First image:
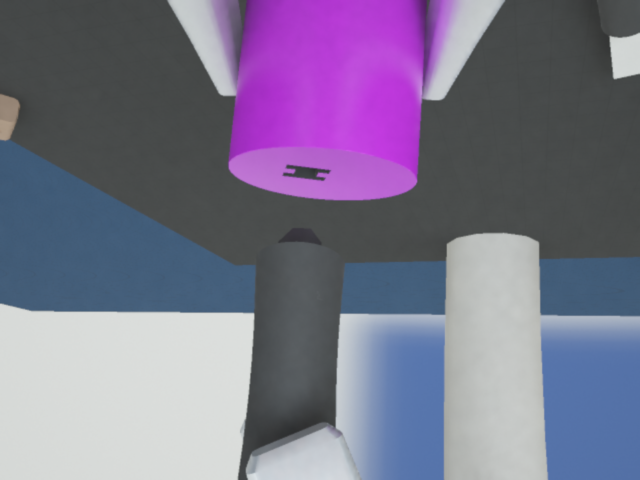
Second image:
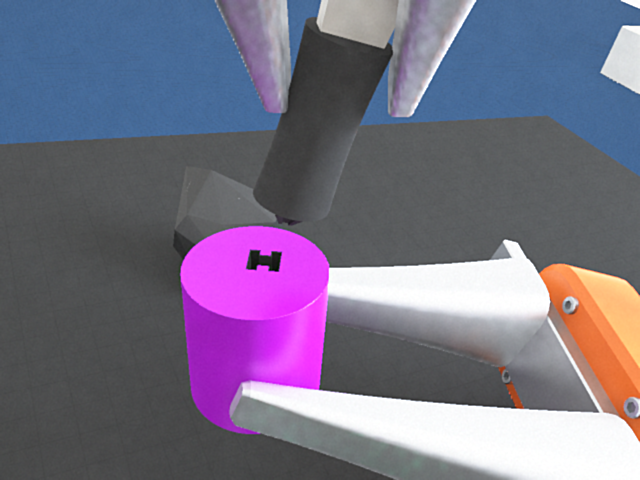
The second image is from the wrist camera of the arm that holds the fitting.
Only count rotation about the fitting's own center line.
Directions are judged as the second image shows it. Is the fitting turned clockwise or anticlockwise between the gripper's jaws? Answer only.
Anticlockwise
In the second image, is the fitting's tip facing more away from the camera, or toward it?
Away
